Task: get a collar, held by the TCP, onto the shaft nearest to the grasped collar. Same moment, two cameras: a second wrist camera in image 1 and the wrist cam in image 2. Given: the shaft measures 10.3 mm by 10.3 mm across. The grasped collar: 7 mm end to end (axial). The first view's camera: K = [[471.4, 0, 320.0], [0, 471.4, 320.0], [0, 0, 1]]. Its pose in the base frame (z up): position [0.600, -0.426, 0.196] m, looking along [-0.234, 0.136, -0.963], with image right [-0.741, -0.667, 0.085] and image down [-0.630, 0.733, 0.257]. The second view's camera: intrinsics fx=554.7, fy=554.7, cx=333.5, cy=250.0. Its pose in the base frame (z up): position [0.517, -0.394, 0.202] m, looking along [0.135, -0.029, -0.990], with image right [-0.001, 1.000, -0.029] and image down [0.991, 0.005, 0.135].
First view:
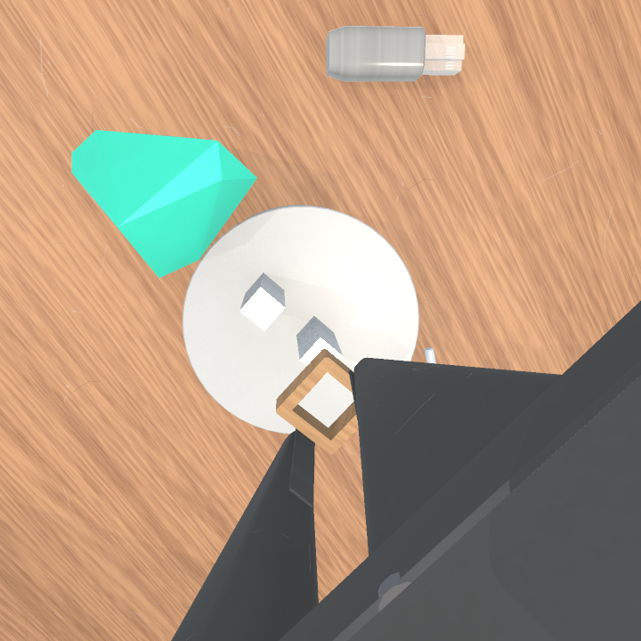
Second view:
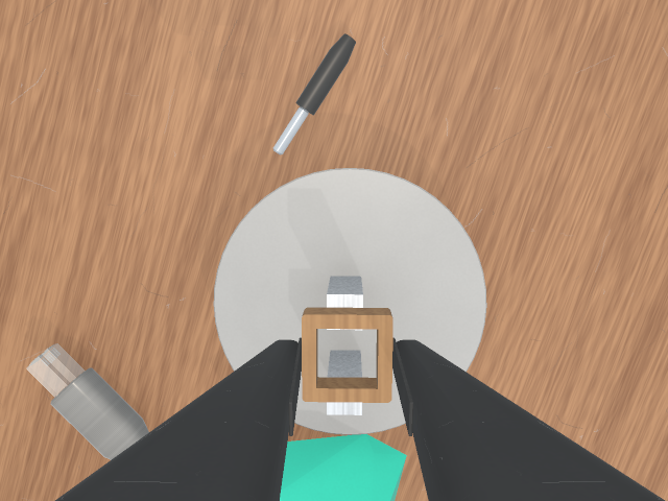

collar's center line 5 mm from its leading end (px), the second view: [347, 356]
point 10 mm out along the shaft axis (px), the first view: [324, 368]
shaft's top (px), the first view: [321, 358]
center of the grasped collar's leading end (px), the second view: [347, 349]
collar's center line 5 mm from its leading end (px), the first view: [328, 404]
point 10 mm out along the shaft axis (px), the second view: [344, 321]
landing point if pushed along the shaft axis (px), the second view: [347, 315]
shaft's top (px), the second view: [344, 312]

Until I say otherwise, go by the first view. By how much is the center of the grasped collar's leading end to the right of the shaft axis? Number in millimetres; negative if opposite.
-1.3
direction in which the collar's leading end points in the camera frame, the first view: [-0.08, -0.26, 0.96]
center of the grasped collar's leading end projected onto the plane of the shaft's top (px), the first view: [317, 358]
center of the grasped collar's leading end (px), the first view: [326, 396]

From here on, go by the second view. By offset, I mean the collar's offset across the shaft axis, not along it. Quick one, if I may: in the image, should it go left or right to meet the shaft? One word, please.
left

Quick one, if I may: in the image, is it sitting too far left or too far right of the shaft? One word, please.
right
